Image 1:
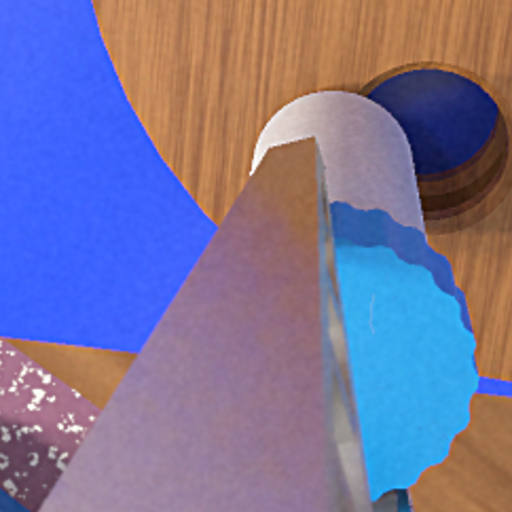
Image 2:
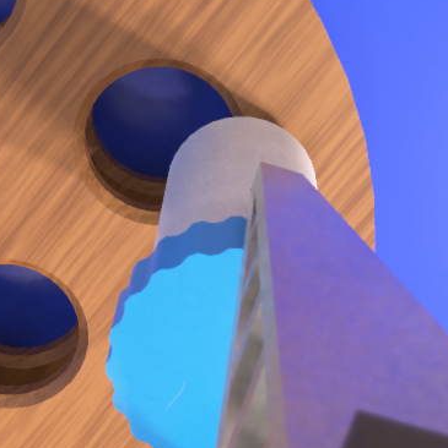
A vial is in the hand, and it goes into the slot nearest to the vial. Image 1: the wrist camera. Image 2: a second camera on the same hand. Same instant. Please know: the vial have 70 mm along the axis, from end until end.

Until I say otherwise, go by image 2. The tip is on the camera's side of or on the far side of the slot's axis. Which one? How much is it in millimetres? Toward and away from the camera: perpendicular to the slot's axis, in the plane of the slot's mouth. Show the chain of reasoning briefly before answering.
Image 2: tip at [241, 185], slot at [160, 143]
Image 1: tip at [332, 165], slot at [428, 150]
Let g be the gap along the axis, d the offset away from image 2's camera, and s the offset to the right in image 2
s ≈ 15.0 mm
In image 2 it looks 6.6 mm out along the axis: 0.29 g + 0.95 d - 0.11 s = 6.6
In image 1 it looks 0.9 mm out along the axis: 0.38 g - 0.83 d + 0.41 s = 0.9
Solving: g = 3.1 mm, d = 7.7 mm
=> 7.7 mm to the far side

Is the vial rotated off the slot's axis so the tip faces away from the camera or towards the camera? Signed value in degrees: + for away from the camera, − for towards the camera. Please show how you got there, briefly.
If it were straight, the vial would be seen about 19° from end-on
It's seen about 20° from end-on
Its back end leans 20 - 19 = 1° away from the camera, so its tip points towards the camera
=> -1

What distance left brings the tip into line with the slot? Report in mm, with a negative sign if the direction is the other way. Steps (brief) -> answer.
Tip at [241, 185], slot at [160, 143]
Gap along the axis ≈ 3.2 mm
Pushed straight in, it lands at [240, 180]
Its miss has a component of 79.7 px right
Scale that way ≈ 5.32 px/mm
Offset = 79.7 / 5.32 = 15.0 mm
=> +15.0

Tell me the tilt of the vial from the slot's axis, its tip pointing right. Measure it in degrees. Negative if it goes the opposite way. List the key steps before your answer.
Tip at [241, 185]
30 mm back along its center line: [239, 249]
If it were straight, that would be at [249, 246]
The difference has a component of 9.1 px left
At about 6.14 px/mm, that's 9.1 / 6.14 = 1.5 mm
Its back end leans asin(1.5 / 30) = 3° that way, so its tip points right
=> +3
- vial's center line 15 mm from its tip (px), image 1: [332, 198]
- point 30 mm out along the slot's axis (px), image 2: [155, 197]
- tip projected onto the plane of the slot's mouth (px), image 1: [333, 158]

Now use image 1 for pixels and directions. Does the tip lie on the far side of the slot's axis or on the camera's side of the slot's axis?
far side

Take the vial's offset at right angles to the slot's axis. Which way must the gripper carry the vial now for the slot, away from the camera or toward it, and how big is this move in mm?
Toward the camera, 1.4 mm.
